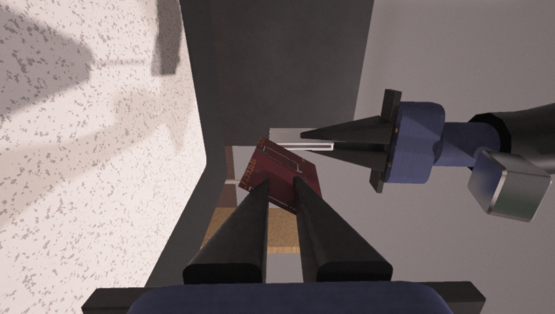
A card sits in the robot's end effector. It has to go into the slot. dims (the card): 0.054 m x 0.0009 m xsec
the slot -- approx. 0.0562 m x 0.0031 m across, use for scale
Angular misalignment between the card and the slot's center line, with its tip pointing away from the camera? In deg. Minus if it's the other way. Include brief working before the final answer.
Tip at [288, 150]
50 mm back along its center line: [287, 177]
If it were straight, that would be at [292, 177]
The difference has a component of 1.4 px closer to the camera
At about 1.34 px/mm, that's 1.4 / 1.34 = 1.0 mm
Its rear end leans asin(1.0 / 50) = 1° that way, so its tip points farther from the camera
Answer: 1

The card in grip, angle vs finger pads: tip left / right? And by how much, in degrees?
4° right

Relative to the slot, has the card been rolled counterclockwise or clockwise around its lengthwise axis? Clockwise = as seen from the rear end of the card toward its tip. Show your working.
Across its tip, its midline runs from [262, 136] to [313, 164]
Matched to the slot, that would run from [259, 149] to [318, 151]
So it's rolled about 28° clockwise
Answer: Clockwise

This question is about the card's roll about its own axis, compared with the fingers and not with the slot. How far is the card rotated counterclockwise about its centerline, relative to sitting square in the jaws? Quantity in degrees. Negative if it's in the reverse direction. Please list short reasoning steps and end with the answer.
Across its tip, its midline runs from [262, 136] to [313, 164]
Square in the fingers, that would run from [259, 149] to [318, 151]
So it's rolled about 28° clockwise
Answer: -28

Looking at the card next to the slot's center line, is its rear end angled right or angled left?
Left

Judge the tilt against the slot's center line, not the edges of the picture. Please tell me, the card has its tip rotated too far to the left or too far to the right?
Too far to the right.

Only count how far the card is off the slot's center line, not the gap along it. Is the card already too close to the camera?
Yes

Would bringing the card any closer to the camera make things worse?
Yes

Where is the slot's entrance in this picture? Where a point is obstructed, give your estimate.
[301, 146]

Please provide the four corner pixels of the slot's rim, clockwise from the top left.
[270, 144], [331, 145], [330, 148], [270, 147]

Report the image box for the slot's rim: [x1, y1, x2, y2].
[270, 144, 331, 148]

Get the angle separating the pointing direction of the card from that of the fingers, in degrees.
4

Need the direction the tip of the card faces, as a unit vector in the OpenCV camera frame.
[0.04, -0.35, 0.94]

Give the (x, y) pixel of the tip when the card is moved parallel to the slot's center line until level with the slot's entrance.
[287, 145]
